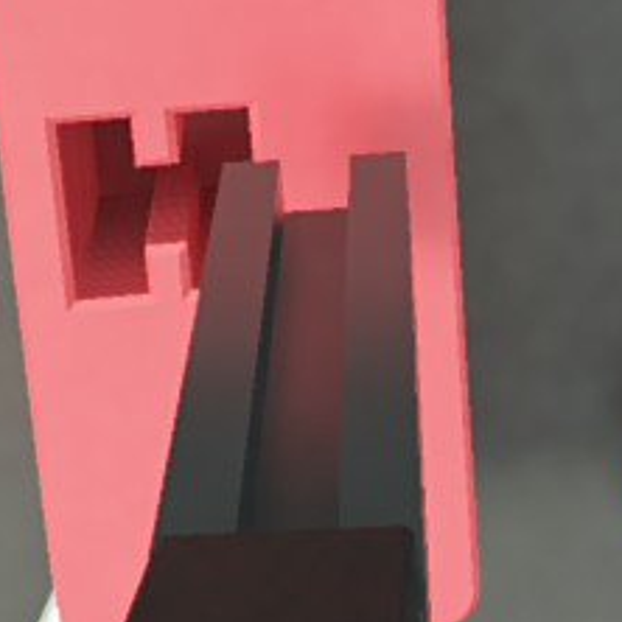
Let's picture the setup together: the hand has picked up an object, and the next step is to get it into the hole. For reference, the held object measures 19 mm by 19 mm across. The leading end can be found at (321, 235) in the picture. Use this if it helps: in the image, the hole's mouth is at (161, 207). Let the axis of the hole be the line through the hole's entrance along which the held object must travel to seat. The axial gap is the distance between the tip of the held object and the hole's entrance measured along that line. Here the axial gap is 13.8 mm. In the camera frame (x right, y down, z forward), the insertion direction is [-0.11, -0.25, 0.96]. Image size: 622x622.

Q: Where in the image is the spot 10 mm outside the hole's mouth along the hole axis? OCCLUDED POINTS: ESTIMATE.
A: (156, 241)

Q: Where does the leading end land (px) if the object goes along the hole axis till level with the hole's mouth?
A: (318, 188)

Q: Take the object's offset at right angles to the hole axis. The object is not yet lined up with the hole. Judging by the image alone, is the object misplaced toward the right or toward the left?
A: Toward the right

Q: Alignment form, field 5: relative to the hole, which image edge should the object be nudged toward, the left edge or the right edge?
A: Left edge

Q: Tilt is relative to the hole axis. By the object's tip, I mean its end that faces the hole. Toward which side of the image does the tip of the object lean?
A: Right

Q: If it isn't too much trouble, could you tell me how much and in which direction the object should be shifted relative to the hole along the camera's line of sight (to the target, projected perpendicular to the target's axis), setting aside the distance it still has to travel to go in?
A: 2.6 mm away from the camera

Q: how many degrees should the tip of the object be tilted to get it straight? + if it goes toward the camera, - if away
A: -2.5°
